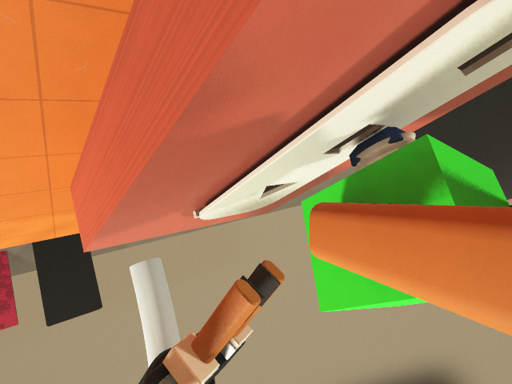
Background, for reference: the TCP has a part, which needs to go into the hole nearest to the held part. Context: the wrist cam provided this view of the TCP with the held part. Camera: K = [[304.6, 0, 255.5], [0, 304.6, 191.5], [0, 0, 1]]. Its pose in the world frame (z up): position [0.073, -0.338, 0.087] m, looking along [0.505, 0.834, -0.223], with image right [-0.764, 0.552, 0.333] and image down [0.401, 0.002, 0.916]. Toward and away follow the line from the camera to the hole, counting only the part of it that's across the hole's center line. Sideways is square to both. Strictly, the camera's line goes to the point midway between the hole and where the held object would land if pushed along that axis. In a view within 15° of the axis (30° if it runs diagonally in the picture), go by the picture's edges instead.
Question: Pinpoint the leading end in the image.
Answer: (377, 138)
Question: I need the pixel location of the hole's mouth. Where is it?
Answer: (353, 140)
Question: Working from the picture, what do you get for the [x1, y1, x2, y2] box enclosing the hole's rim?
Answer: [324, 124, 384, 153]
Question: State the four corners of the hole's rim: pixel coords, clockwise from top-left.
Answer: (324, 153), (368, 124), (384, 125), (340, 152)
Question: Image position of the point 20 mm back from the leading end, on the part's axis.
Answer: (390, 178)
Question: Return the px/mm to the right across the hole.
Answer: 2.4
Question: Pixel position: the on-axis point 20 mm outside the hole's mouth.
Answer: (372, 181)
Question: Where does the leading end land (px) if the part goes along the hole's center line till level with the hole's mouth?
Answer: (375, 133)
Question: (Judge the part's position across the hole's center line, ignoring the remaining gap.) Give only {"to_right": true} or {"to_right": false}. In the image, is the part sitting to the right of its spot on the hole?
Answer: {"to_right": true}
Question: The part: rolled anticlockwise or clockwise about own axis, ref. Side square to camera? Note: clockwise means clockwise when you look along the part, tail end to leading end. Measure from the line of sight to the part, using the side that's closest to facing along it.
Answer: anticlockwise
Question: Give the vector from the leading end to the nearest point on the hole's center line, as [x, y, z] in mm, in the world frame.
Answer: [8.3, -7.2, 0.0]
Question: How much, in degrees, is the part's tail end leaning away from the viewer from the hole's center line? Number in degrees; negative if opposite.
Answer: -16
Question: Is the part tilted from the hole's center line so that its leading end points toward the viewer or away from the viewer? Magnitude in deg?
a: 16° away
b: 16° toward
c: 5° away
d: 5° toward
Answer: a
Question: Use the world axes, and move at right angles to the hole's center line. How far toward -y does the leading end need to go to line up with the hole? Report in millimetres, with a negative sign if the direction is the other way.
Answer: 7.2
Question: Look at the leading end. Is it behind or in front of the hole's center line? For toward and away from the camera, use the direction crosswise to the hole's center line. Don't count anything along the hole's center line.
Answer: behind
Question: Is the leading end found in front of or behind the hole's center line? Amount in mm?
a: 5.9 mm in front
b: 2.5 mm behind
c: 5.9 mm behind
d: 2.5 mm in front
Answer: c
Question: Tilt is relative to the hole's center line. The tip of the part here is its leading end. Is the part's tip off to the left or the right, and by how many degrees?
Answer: The right, 7°
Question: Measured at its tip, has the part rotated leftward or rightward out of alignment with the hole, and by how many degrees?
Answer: Rightward, 7°
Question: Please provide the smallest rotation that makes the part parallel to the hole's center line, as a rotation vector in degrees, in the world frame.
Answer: [-17, -5, 0]
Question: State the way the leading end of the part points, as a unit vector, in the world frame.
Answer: [-0.08, 0.29, -0.95]
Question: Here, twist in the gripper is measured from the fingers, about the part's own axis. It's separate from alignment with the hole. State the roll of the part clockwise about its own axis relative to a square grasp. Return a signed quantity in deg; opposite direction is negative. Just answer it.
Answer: 20
